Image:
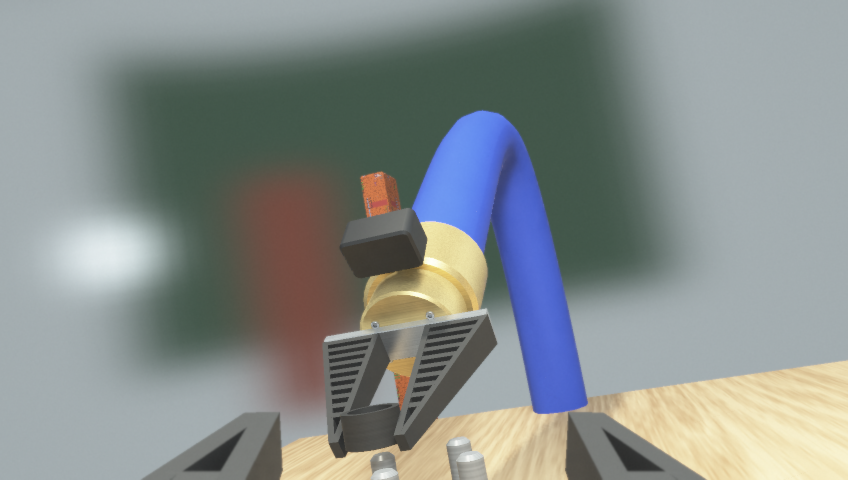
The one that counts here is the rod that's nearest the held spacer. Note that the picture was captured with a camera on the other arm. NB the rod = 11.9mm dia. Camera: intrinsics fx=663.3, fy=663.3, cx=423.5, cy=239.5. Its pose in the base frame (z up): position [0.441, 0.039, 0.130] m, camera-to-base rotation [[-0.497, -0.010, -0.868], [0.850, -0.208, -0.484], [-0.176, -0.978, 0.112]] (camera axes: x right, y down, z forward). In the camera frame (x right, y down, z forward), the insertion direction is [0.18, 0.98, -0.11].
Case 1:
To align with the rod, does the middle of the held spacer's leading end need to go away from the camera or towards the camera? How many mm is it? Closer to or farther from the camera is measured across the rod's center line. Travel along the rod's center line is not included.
Can't tell exactly from this view: somewhere between 6.0 mm towards and 5.0 mm away. A closer look or another angle would help.
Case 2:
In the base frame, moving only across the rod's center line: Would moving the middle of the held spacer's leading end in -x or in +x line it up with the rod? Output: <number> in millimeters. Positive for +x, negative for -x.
-2.4
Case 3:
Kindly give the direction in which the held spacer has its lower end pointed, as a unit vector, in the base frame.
[0.00, 0.00, -1.00]
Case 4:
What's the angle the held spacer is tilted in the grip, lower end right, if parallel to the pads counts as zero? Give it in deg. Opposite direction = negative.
0
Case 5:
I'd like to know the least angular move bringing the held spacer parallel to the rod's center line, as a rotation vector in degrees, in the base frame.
[0, 0, 0]
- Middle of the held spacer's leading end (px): (375, 444)
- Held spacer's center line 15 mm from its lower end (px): (370, 412)
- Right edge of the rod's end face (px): (389, 452)
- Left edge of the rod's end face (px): (373, 455)
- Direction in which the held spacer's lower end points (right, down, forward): [0.17, 0.98, -0.11]
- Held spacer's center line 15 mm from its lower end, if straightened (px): (370, 412)
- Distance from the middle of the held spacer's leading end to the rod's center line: 2.5 mm
